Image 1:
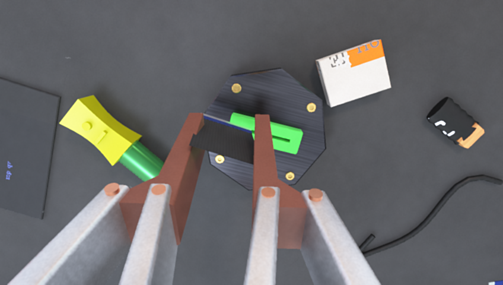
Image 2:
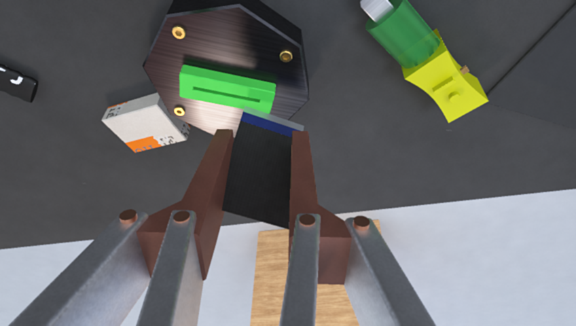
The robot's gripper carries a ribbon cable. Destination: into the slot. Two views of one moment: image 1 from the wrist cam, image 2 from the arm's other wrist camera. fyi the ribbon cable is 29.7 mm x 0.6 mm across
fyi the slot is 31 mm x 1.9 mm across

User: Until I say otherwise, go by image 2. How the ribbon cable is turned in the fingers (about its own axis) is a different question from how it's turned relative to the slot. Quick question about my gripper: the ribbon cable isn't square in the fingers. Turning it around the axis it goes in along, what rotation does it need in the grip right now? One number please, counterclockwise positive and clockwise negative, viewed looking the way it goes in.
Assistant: 18.3°
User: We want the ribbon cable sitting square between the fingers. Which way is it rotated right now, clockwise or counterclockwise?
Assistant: Right now it's rotated clockwise, by 18.3°.
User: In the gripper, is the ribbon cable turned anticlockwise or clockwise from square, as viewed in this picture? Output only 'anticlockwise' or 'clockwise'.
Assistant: clockwise
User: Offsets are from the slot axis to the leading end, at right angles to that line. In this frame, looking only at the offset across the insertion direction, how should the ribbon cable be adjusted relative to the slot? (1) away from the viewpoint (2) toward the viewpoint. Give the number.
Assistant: 2
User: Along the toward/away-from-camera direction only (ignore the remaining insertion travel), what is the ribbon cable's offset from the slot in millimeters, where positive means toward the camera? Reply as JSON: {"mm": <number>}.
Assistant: {"mm": -4.4}
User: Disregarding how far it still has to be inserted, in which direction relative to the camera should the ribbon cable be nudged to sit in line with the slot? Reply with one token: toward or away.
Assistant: toward
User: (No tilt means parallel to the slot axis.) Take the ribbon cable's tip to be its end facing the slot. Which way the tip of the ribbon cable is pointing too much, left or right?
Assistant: It points too much to the right.
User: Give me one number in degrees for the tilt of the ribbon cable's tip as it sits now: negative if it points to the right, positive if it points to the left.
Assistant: -5.8°
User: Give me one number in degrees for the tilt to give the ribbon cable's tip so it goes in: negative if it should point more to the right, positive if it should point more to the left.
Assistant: +5.8°
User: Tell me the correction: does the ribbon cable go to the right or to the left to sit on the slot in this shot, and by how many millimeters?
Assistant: To the left, 23.5 millimeters
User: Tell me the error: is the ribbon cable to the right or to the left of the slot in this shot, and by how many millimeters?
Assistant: To the right, 23.5 millimeters
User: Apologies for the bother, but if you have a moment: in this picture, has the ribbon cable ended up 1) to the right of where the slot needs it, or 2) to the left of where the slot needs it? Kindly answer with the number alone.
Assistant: 1
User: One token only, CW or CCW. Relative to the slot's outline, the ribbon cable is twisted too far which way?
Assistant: CW
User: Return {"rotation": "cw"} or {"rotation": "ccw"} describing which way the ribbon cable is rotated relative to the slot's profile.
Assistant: {"rotation": "cw"}
